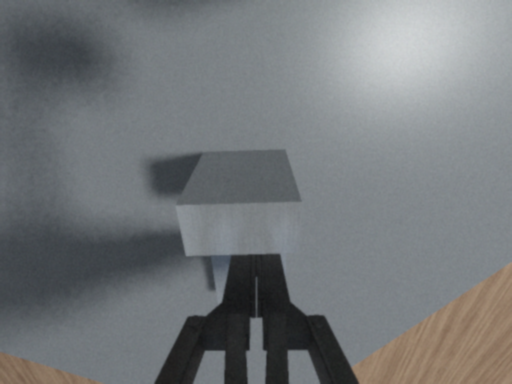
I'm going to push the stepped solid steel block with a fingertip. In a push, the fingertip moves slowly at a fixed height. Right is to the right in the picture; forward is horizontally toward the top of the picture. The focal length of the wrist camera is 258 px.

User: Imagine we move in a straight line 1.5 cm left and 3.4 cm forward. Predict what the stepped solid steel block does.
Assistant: It slides along with almost no turn.

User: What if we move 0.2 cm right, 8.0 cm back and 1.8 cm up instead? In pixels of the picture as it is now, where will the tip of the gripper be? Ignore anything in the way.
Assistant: (259, 373)

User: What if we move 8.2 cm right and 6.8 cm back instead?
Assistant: (380, 333)

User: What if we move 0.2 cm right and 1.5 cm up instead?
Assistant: (259, 275)

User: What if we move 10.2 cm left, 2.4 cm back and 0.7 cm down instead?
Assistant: (86, 277)

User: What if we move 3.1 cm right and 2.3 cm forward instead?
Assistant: (318, 217)

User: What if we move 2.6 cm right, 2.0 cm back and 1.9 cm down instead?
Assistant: (296, 258)
